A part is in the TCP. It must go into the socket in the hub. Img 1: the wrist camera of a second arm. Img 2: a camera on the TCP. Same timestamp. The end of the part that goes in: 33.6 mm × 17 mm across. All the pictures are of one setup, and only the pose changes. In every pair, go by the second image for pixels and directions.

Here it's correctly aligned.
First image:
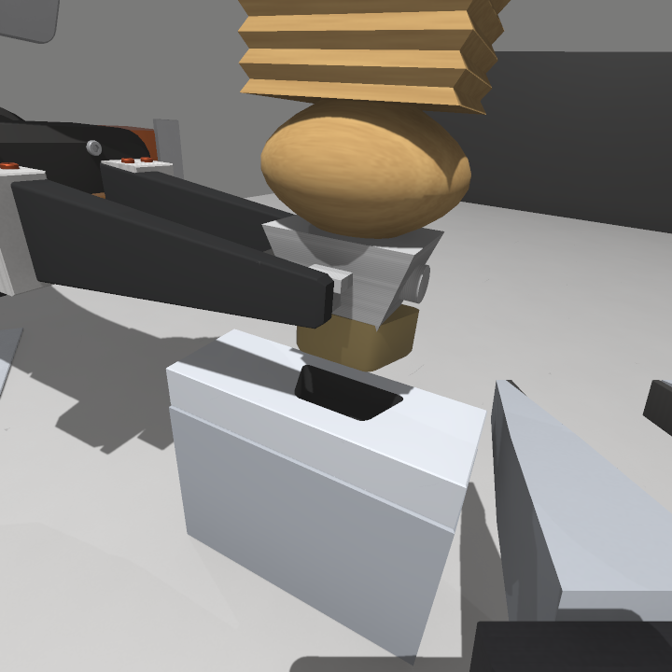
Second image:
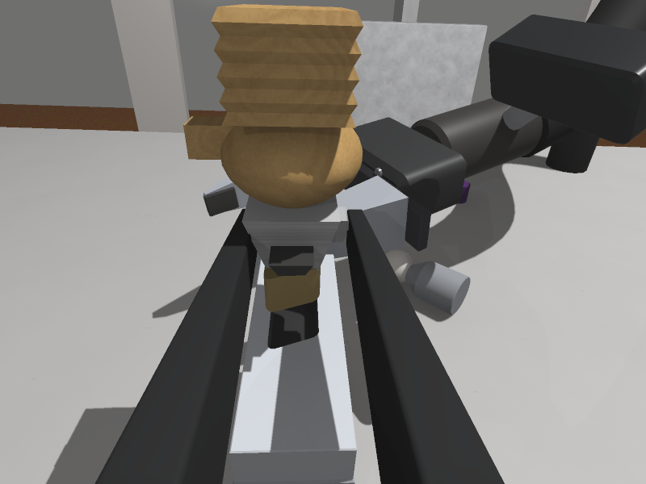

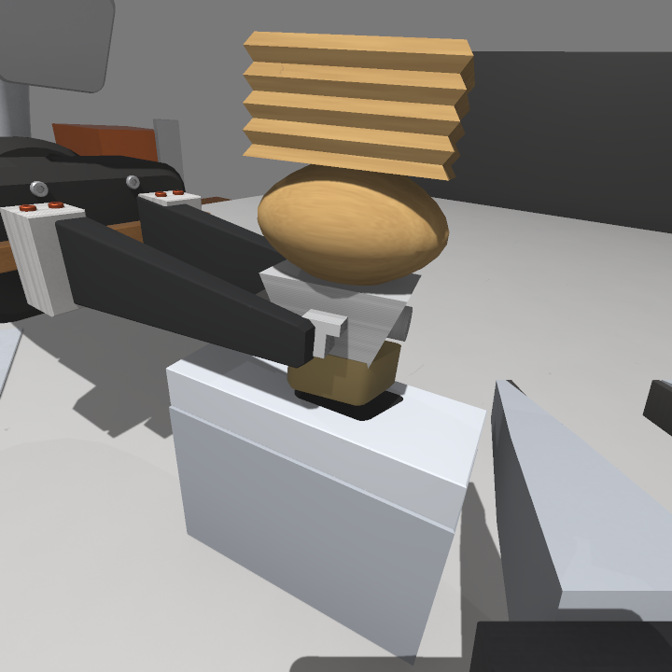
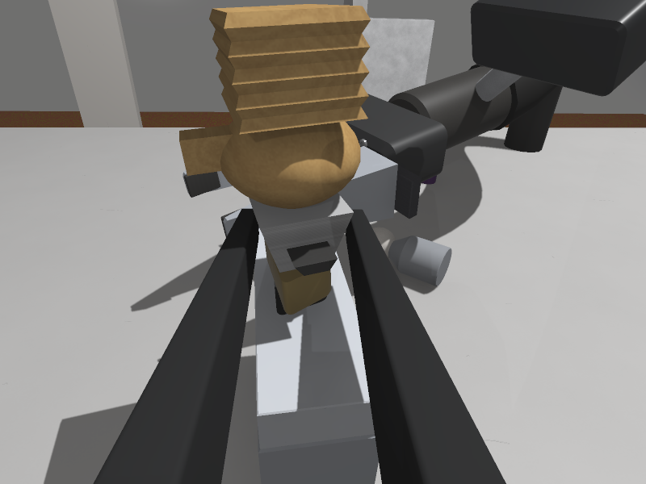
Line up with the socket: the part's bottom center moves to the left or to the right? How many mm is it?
left, 0.2 mm

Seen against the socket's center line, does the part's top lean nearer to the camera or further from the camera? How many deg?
0 degrees

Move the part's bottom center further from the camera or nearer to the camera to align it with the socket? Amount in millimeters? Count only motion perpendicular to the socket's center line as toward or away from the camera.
further, 2.8 mm

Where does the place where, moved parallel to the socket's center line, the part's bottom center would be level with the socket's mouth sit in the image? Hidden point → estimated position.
(299, 285)

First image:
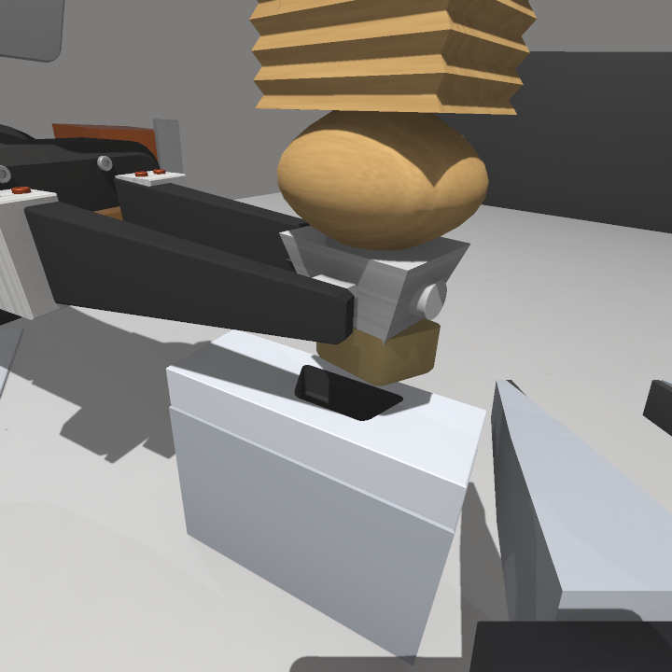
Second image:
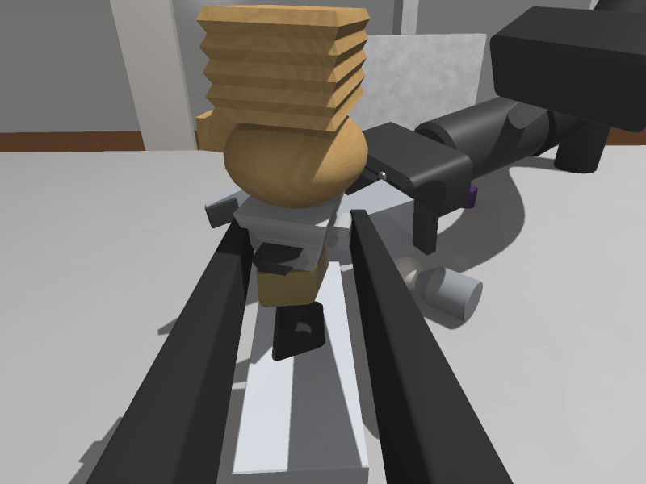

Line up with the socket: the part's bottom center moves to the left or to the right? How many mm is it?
left, 0.4 mm

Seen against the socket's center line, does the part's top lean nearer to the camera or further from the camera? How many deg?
nearer, 2 degrees

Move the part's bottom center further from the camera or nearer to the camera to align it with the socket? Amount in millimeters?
nearer, 6.1 mm

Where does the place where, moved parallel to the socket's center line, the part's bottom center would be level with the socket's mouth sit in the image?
(300, 312)

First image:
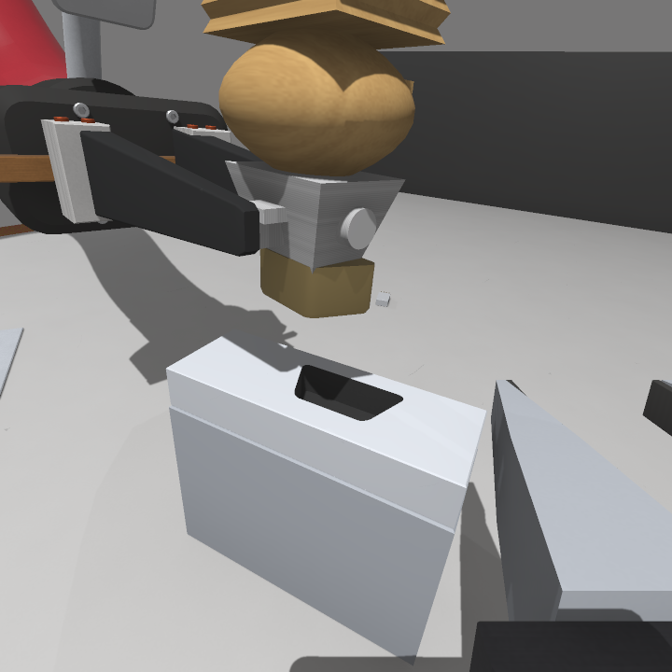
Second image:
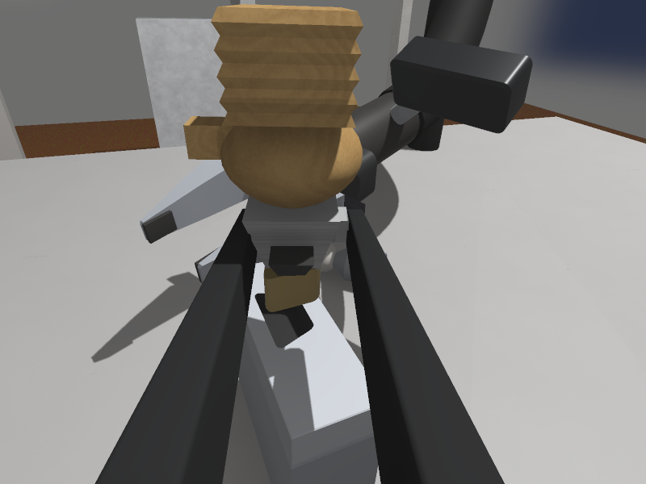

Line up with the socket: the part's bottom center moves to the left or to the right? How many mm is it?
left, 3.5 mm

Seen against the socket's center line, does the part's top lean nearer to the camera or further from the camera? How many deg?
0 degrees

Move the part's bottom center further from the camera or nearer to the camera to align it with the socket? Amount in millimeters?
further, 12.7 mm

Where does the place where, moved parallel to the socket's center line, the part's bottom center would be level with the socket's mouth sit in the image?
(294, 336)

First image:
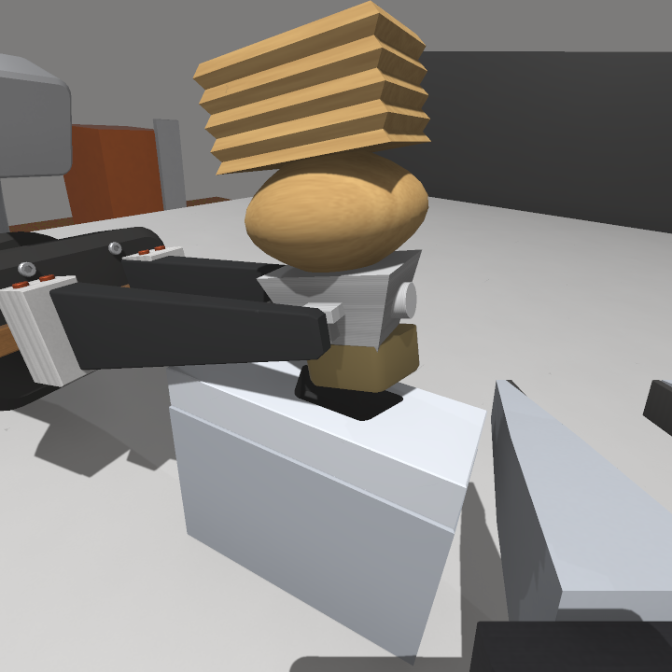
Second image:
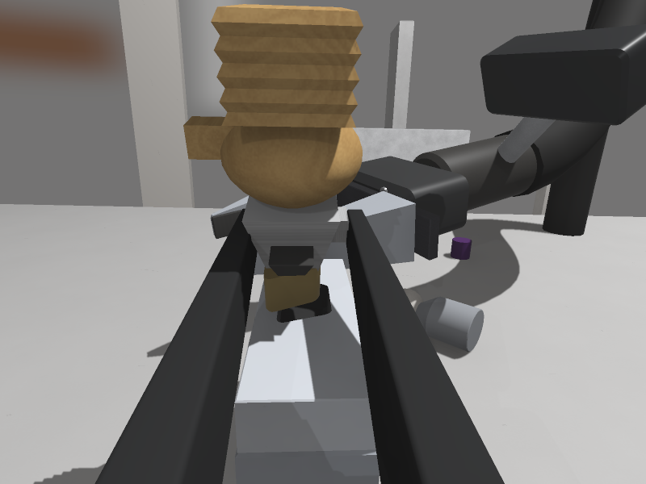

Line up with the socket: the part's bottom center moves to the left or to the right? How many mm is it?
right, 3.7 mm

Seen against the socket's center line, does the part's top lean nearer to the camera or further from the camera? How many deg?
nearer, 14 degrees

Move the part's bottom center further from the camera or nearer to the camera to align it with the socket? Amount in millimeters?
nearer, 2.9 mm

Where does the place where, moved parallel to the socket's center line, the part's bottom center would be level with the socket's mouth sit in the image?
(294, 294)

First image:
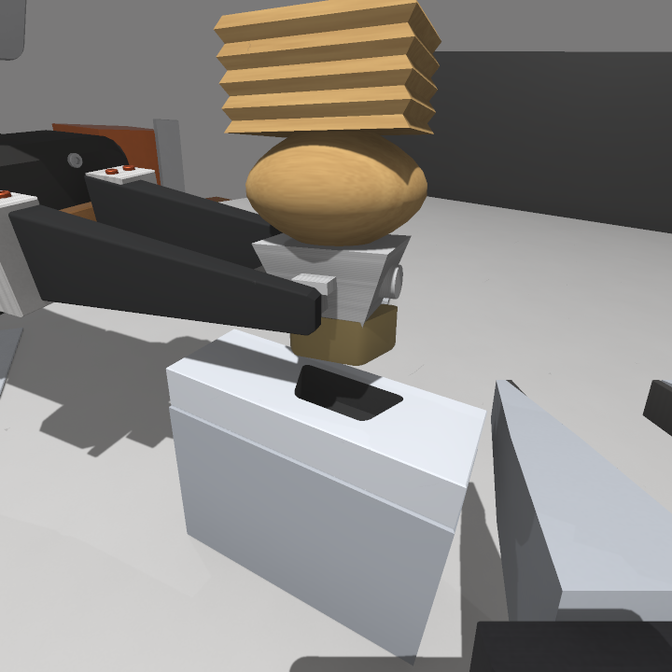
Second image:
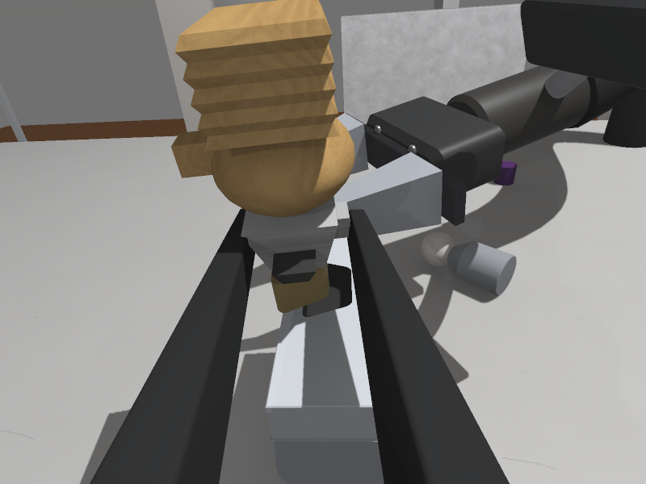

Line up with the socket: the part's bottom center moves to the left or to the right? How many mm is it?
right, 8.5 mm

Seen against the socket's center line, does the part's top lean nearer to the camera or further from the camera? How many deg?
nearer, 5 degrees

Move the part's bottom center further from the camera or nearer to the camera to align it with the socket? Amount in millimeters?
further, 5.6 mm

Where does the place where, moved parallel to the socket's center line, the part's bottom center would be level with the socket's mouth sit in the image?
(306, 297)
